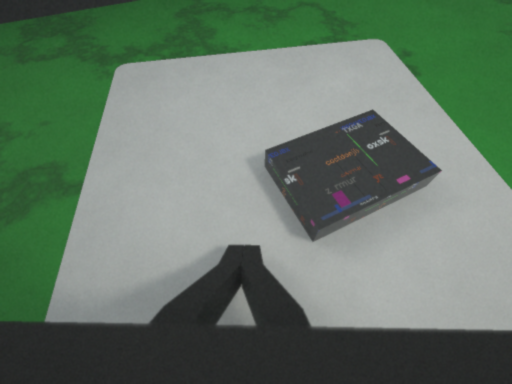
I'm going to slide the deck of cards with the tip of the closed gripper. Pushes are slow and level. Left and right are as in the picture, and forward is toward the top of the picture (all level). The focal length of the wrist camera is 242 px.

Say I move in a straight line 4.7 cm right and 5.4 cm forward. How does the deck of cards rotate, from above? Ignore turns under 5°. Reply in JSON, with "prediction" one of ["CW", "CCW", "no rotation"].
{"prediction": "CW"}
